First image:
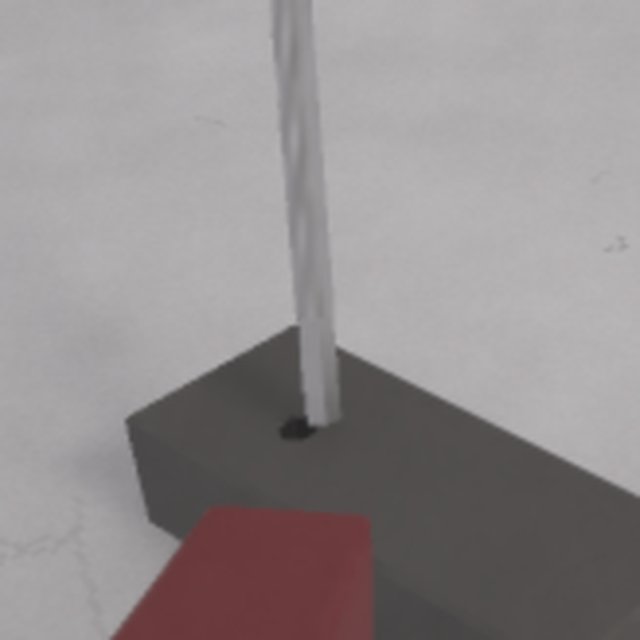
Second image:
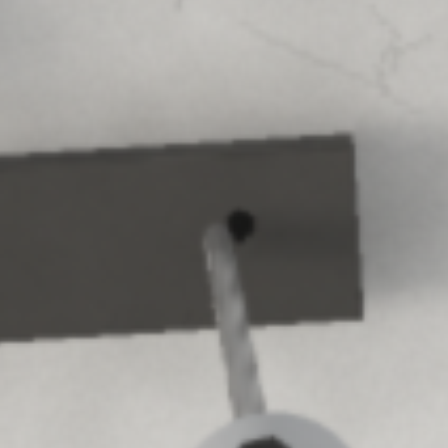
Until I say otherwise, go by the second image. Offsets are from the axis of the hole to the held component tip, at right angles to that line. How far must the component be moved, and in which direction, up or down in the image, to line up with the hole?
1 mm up

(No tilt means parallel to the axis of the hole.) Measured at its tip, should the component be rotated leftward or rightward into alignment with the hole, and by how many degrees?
Rightward, 6°

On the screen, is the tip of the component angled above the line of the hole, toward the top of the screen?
Yes

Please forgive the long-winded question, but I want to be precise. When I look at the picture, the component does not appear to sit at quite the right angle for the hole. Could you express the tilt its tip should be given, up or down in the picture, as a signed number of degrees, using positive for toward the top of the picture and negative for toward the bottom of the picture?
-9°

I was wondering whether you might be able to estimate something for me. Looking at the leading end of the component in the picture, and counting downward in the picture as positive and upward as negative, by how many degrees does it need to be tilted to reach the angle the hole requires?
+9°

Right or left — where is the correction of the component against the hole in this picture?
Right

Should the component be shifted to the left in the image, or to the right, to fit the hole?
It should be shifted to the right.
